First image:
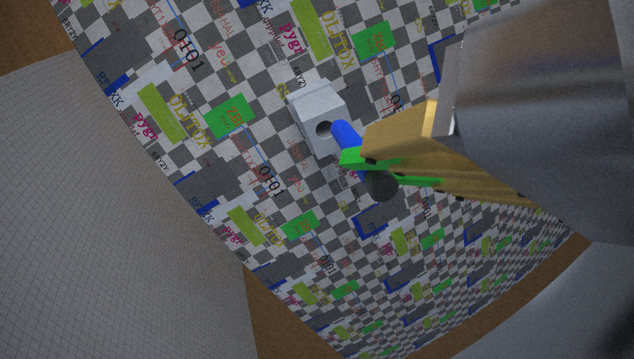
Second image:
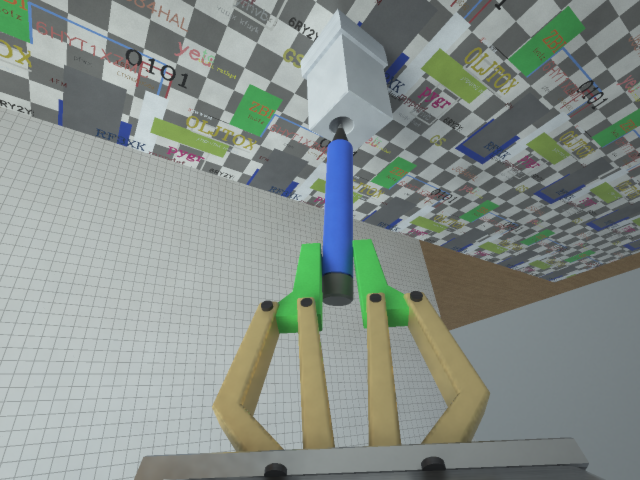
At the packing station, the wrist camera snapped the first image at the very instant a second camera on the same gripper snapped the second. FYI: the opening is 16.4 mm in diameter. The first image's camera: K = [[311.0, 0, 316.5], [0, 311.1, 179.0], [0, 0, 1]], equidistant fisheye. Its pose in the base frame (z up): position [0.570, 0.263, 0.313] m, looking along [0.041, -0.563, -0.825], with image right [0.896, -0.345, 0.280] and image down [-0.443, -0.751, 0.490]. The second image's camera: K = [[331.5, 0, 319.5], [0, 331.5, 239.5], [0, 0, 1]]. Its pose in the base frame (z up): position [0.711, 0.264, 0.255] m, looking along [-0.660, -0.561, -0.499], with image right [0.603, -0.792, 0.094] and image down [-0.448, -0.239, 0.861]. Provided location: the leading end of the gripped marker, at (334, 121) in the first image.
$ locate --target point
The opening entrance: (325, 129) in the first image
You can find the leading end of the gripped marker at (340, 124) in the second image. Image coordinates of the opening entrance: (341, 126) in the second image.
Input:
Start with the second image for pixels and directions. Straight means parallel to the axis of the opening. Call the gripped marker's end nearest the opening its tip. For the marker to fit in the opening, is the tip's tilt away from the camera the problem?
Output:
Yes
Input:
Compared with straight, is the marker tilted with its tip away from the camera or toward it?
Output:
It's tilted with its tip away from the camera.
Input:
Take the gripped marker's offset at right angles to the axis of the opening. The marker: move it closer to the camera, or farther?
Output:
Farther
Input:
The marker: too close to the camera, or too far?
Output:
Too close
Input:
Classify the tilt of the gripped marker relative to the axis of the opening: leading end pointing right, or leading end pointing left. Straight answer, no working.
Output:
right
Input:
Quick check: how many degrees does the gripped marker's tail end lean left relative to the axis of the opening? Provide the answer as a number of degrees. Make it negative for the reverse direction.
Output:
5
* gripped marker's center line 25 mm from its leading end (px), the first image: (341, 130)
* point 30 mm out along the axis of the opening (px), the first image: (334, 144)
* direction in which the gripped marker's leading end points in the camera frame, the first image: [-0.16, -0.45, 0.88]
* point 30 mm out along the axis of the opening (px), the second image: (345, 160)
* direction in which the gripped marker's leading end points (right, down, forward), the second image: [0.05, -0.87, 0.49]
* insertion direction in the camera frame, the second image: [-0.04, -0.90, 0.44]
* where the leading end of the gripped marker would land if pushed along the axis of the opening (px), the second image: (339, 111)
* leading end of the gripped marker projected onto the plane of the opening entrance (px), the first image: (330, 116)
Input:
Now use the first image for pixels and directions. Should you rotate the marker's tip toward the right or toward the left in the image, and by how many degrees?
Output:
Toward the left, 3°
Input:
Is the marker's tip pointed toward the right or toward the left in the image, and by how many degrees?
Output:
Toward the right, 3°
